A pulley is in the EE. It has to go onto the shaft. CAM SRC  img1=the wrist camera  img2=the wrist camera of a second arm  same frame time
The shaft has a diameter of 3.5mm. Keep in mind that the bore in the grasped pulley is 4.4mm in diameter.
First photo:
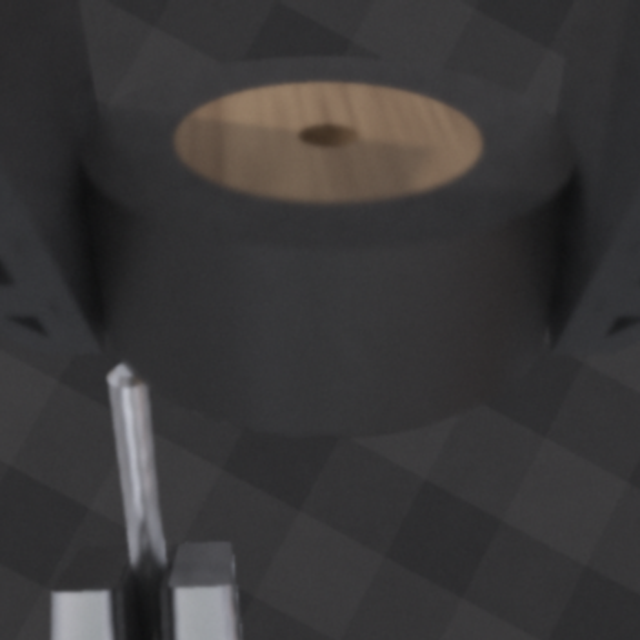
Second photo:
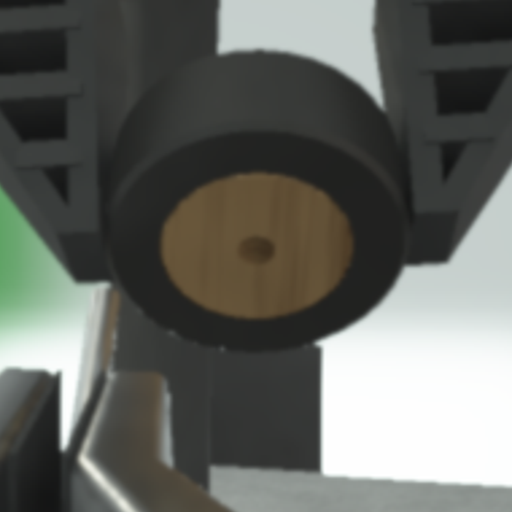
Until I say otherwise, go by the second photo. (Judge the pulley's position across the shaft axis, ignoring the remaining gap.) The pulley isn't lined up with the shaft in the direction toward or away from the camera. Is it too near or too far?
Too near
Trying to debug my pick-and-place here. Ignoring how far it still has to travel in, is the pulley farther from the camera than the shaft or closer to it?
Closer
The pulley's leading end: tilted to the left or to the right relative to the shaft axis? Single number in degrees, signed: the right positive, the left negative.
1
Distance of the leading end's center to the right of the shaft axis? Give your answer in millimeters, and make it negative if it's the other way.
16.7
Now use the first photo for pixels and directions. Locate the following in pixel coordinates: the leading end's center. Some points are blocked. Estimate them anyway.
(326, 312)
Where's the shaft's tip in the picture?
(127, 369)
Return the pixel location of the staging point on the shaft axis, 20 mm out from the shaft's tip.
(101, 141)
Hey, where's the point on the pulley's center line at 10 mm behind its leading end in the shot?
(327, 197)
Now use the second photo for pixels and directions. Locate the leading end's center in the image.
(256, 250)
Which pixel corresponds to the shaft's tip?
(105, 294)
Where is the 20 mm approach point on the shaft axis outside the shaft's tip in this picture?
(122, 185)
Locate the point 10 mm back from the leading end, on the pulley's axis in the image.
(255, 196)
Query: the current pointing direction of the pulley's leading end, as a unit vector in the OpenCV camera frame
[-0.03, 0.69, -0.73]
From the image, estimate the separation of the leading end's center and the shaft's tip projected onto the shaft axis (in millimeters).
6.4 mm
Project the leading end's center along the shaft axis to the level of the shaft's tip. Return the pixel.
(255, 288)
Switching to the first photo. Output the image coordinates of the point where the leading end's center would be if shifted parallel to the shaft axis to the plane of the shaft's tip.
(323, 376)
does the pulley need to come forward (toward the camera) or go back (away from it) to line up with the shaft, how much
back, 1.8 mm
